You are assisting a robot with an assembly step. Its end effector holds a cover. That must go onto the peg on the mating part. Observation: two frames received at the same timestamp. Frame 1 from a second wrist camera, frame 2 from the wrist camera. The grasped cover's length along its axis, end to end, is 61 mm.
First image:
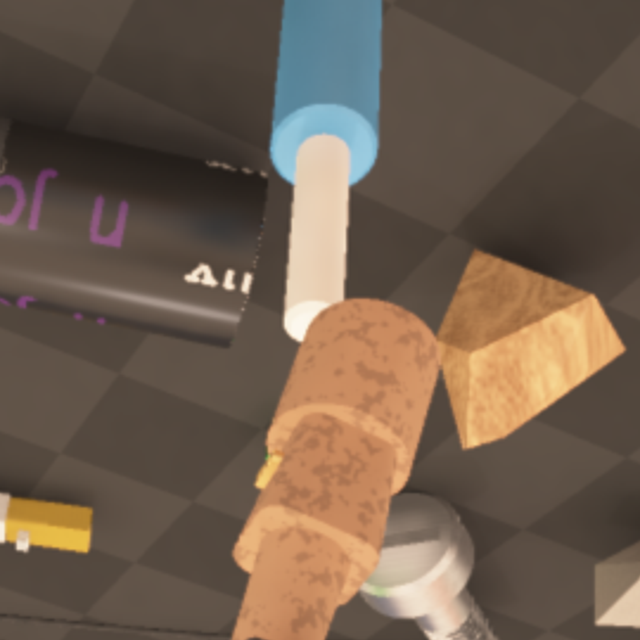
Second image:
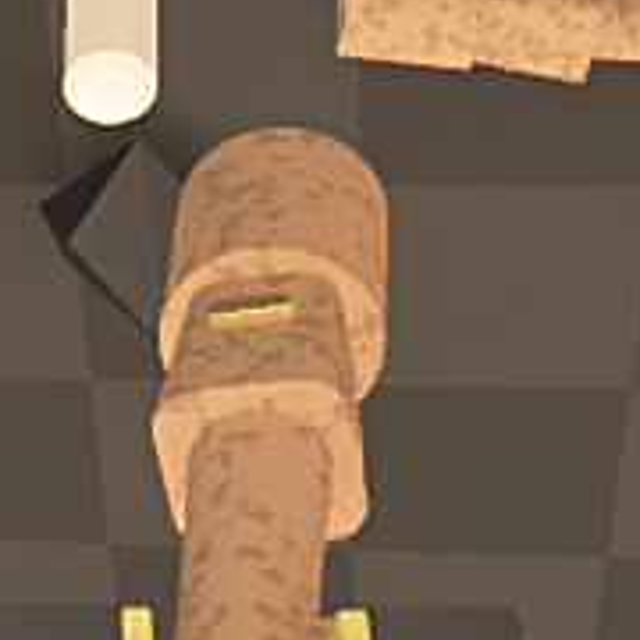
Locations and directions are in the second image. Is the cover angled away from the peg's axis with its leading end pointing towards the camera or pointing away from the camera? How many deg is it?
Away, 11°

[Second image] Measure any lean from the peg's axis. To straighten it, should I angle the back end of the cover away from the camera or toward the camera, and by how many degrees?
Away from the camera, 11 degrees

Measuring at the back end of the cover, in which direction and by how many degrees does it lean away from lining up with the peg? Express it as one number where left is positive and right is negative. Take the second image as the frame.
+5°

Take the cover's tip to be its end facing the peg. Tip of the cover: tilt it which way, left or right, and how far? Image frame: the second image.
5° to the left

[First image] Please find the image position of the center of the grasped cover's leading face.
x=372, y=350

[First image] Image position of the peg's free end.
x=312, y=327

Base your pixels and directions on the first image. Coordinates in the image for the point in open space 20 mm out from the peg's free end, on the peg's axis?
x=304, y=458

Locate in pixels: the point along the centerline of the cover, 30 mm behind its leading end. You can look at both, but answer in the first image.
x=300, y=569

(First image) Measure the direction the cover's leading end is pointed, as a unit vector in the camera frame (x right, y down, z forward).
[0.32, -0.79, 0.52]

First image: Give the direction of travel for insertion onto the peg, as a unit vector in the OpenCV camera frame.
[0.12, -0.83, 0.54]

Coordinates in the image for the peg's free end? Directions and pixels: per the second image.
x=109, y=94

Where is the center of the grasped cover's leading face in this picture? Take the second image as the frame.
x=282, y=217

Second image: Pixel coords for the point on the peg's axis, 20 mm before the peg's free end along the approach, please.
x=105, y=283

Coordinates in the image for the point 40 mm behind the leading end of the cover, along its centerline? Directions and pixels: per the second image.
x=249, y=591

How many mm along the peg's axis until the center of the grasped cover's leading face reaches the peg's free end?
13.5 mm

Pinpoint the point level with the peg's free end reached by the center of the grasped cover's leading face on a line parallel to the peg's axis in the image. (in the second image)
x=276, y=92

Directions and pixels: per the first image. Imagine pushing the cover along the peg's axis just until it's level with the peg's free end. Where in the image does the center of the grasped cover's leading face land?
x=374, y=261

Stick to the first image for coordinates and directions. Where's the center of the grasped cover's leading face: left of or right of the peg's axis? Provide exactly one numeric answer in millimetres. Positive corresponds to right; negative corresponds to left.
6.6

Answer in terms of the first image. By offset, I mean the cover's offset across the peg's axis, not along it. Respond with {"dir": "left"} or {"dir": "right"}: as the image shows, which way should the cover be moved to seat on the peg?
{"dir": "left"}

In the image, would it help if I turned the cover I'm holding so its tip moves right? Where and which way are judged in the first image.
No
